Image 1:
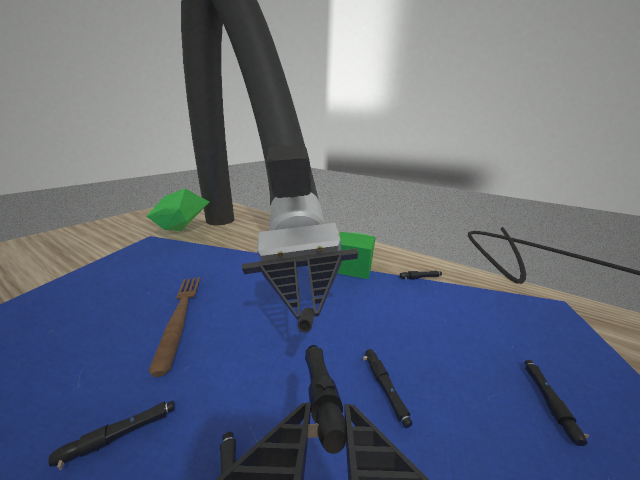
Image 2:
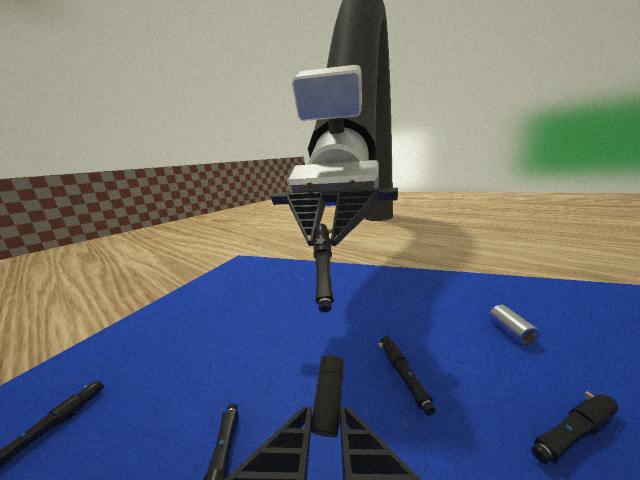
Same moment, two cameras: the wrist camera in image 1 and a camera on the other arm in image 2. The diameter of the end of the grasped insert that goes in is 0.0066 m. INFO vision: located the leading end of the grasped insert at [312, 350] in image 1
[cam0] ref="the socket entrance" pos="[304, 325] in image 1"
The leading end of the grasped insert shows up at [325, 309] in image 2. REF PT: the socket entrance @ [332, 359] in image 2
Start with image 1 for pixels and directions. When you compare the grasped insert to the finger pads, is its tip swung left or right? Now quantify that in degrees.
Left, 10.5 deg
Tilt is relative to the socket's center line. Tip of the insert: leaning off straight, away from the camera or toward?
Away
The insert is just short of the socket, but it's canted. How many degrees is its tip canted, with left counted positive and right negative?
+9.8°
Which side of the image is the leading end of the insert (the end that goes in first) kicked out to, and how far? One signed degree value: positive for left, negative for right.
9.8°
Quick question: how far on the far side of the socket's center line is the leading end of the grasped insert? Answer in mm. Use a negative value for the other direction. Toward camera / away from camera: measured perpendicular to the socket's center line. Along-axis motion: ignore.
2.6
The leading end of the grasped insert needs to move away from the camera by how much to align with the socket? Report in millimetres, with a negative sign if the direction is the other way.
-2.6
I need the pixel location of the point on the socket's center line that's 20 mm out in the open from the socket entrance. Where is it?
[300, 338]
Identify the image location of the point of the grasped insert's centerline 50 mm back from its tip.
[328, 414]
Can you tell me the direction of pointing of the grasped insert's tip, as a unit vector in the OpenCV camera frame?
[-0.17, 0.03, 0.99]
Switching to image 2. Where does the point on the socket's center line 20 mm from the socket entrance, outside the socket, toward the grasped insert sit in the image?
[337, 314]
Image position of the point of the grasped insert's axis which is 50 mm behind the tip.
[321, 238]
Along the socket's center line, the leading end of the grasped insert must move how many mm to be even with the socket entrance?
24.8 mm
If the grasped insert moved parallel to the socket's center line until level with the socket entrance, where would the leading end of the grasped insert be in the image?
[316, 361]
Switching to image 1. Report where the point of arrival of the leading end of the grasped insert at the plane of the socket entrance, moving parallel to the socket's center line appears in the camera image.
[315, 332]
